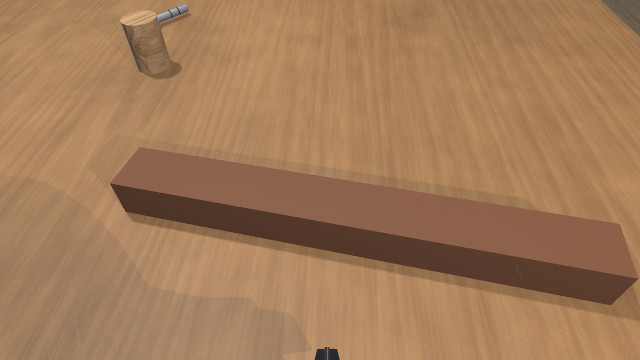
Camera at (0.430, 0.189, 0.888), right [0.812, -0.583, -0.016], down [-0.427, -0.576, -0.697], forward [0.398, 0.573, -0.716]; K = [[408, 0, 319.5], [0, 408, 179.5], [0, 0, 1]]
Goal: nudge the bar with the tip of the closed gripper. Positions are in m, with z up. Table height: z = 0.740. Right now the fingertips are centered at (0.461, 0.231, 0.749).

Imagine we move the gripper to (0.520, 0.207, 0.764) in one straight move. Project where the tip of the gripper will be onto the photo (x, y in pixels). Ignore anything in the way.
(515, 294)

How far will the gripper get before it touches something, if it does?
All the way
